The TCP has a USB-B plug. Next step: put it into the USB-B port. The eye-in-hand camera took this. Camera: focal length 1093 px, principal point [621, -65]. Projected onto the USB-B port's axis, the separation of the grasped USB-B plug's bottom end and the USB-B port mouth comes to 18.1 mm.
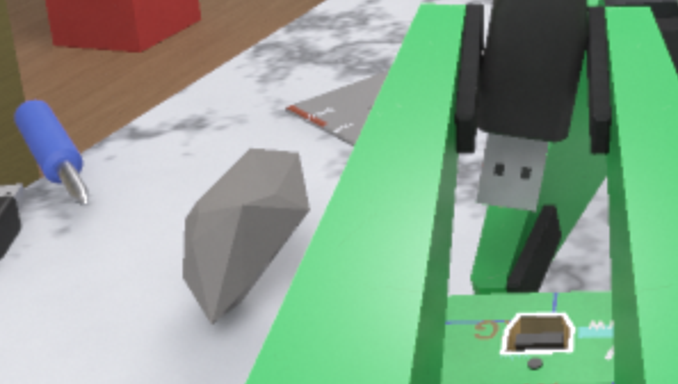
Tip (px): [507, 192]
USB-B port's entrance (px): [539, 333]
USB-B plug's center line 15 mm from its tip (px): [525, 95]
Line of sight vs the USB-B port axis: 55°
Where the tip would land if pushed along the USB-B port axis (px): [515, 309]
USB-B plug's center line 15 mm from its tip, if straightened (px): [499, 90]
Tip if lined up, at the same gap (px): [531, 213]
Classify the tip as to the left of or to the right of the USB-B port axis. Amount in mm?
3.1 mm left
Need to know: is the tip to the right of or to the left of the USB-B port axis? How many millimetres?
3.1 mm left
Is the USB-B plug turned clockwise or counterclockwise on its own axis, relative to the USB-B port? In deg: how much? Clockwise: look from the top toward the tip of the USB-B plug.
3° counterclockwise
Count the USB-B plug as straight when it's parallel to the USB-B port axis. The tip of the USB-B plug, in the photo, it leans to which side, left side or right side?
left
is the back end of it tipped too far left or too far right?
right
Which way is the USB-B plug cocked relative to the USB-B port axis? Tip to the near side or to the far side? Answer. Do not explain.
Far side
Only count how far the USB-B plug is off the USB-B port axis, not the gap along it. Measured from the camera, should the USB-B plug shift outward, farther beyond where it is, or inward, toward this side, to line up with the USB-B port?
Inward
